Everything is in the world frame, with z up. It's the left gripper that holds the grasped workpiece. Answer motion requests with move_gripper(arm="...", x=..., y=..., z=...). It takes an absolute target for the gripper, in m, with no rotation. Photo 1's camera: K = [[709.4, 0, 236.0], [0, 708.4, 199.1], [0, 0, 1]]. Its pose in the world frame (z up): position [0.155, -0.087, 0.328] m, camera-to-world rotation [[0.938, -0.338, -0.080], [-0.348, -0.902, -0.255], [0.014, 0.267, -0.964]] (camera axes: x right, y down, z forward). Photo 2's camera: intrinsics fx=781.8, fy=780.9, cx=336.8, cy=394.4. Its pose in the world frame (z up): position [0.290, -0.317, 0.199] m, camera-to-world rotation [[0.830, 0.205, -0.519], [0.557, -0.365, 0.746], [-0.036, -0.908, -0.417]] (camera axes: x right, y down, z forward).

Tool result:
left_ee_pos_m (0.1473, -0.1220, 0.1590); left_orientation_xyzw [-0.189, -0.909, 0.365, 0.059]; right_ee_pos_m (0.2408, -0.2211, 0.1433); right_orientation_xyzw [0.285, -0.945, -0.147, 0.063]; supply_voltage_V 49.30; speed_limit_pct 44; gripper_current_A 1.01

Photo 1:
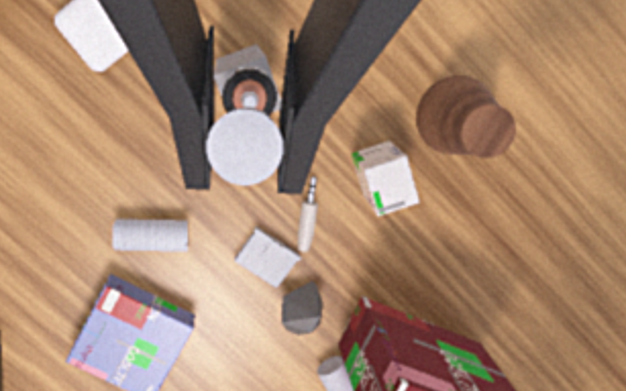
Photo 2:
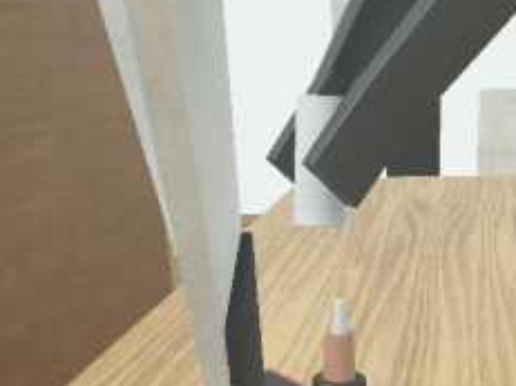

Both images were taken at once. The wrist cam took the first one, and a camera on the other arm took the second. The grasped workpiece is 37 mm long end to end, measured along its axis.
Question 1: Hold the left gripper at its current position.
move_gripper(arm="left", x=0.1473, y=-0.1220, z=0.1590)
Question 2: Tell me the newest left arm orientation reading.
[-0.189, -0.909, 0.365, 0.059]
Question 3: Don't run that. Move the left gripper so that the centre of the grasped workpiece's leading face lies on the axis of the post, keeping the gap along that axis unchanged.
move_gripper(arm="left", x=0.1507, y=-0.1151, z=0.1585)
